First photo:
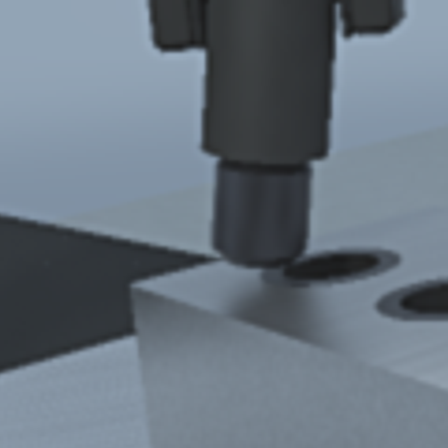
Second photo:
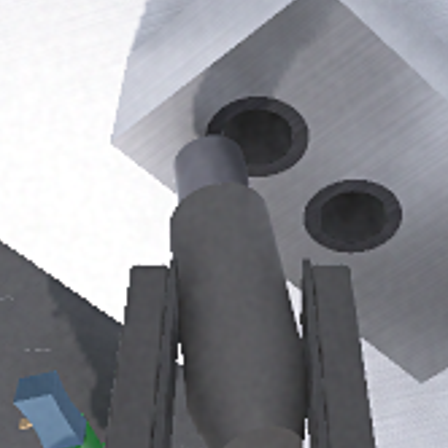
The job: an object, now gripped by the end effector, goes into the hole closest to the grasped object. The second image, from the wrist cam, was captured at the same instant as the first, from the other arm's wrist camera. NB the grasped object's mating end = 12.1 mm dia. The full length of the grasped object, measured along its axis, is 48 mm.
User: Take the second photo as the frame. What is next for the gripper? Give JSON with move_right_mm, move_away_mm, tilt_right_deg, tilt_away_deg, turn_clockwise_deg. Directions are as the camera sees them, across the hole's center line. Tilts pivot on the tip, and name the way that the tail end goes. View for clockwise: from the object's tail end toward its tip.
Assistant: {"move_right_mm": 8.6, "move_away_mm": -2.2, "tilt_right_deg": -10, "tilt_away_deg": 1, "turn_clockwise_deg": 0}
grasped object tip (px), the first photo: (258, 260)
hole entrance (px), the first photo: (331, 266)
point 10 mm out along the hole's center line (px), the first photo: (322, 189)
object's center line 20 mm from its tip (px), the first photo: (268, 103)
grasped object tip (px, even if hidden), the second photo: (207, 155)
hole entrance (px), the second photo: (257, 137)
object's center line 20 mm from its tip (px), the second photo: (224, 254)
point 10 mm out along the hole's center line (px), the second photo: (258, 182)
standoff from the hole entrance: 2.1 mm
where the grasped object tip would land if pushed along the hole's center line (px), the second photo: (207, 147)
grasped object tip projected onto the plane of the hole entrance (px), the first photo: (260, 276)
